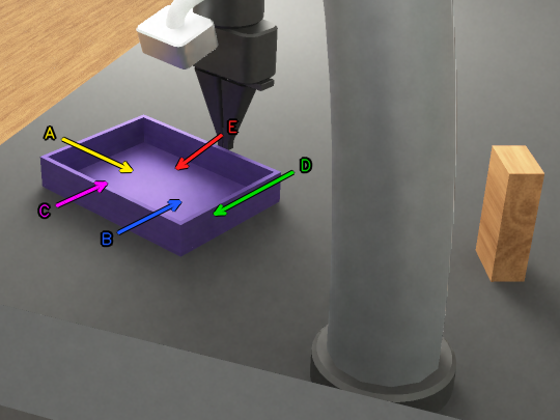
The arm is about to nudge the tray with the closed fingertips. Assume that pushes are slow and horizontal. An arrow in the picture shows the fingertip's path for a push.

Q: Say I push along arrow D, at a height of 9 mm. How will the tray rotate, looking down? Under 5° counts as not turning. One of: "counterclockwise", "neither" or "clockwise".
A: clockwise
